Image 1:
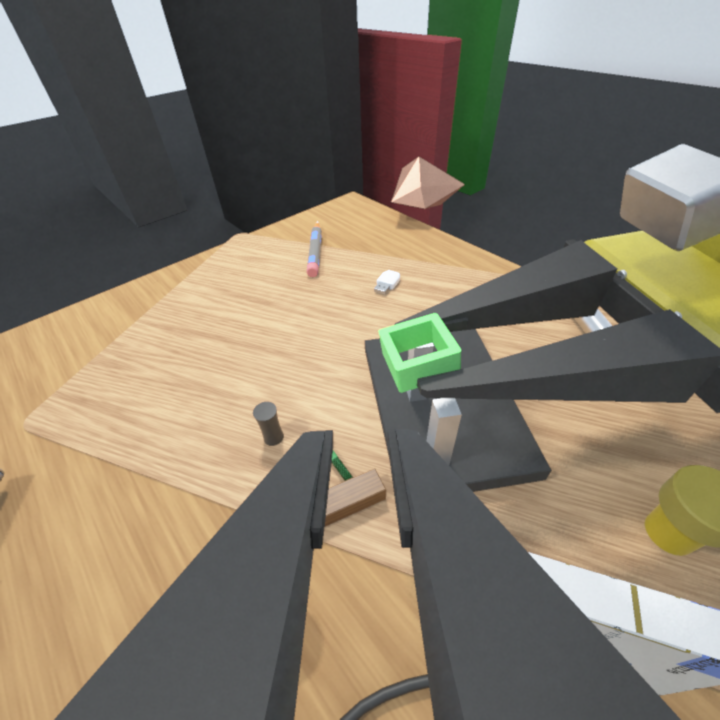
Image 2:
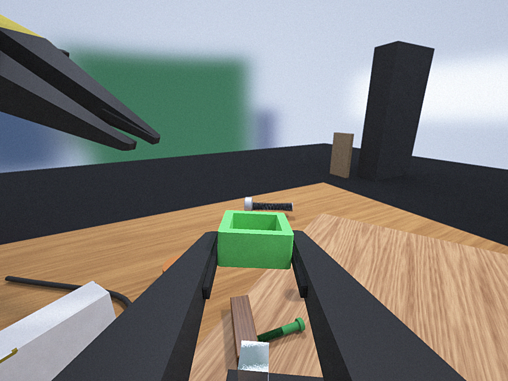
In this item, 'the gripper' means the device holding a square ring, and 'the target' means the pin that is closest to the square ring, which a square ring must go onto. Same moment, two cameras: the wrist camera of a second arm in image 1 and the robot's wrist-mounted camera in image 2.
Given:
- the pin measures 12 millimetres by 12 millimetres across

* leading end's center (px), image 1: [419, 362]
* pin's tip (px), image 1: [446, 407]
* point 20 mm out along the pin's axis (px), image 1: [451, 382]
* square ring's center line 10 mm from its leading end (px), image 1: [418, 346]
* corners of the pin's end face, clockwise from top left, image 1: [432, 399], [454, 396], [461, 414], [439, 417]
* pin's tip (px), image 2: [254, 355]
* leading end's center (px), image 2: [253, 251]
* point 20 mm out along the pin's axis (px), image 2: [253, 318]
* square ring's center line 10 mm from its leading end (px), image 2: [255, 229]
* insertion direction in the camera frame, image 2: [0.01, 0.95, 0.32]
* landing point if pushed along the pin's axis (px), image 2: [254, 318]
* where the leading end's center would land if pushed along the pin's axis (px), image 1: [414, 413]
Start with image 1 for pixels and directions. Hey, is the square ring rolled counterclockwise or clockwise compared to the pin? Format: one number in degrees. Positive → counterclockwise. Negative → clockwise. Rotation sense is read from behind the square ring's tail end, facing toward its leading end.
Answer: 5
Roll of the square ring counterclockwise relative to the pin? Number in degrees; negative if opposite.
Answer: 5
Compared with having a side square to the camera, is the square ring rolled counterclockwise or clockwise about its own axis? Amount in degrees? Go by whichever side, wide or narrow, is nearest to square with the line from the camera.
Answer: counterclockwise, 16°
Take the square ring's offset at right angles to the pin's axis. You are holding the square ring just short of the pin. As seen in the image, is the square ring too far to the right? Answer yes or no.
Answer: No
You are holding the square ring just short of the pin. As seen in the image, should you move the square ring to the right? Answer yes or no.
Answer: Yes
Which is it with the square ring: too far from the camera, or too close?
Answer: Too close to the camera, 7.8 mm.
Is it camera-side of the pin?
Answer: Yes.
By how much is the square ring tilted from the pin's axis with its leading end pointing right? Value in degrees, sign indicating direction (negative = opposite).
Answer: 8
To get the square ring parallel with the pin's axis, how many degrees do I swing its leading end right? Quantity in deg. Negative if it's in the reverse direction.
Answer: -8
